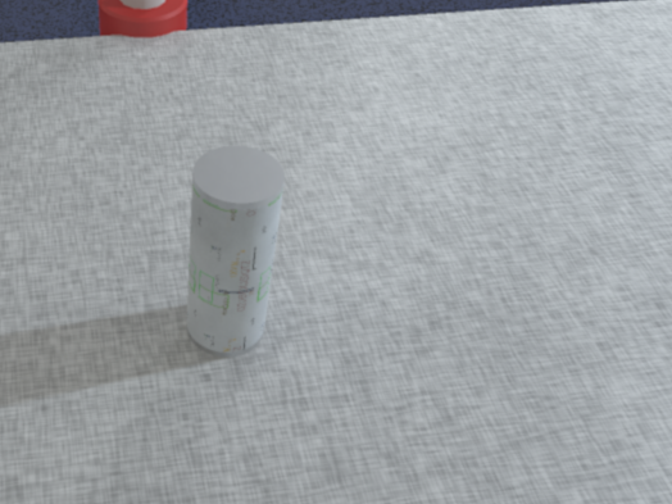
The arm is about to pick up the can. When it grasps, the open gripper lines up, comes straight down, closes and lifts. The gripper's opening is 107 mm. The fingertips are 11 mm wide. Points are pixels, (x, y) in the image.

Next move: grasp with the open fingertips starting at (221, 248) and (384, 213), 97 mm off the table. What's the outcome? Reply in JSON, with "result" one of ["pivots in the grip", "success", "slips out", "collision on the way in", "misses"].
{"result": "collision on the way in"}
